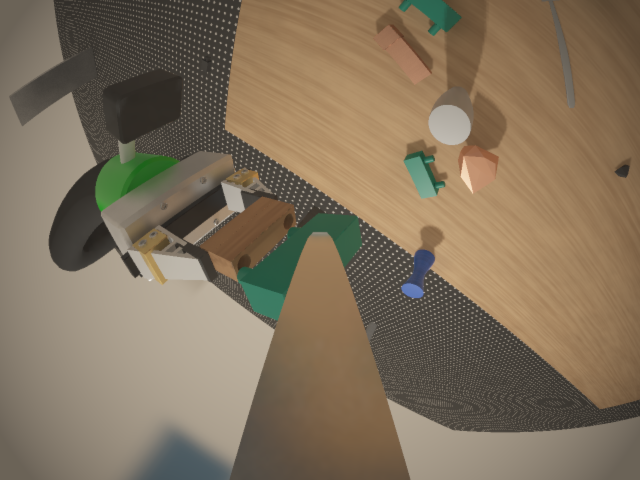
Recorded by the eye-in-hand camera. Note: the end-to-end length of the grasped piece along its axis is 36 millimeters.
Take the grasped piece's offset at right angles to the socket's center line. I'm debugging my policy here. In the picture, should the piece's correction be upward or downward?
Upward
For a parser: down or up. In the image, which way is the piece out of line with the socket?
down
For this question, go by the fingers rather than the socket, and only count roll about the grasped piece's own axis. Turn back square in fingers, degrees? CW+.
+6°
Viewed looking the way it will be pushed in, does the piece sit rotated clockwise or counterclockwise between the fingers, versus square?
counterclockwise
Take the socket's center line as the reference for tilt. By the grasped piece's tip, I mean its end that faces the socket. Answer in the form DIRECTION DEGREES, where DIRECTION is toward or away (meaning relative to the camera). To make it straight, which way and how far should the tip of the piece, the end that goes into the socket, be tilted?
toward 10
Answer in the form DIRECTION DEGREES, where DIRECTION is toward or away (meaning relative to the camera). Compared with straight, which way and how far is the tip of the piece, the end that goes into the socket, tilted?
away 10
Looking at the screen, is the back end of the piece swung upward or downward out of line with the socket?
upward
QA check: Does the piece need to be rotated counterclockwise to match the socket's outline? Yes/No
Yes
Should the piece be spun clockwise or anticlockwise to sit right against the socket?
anticlockwise
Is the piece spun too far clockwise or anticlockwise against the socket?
clockwise
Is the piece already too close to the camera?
Yes
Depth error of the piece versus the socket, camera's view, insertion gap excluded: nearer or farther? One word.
nearer
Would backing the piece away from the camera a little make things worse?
No
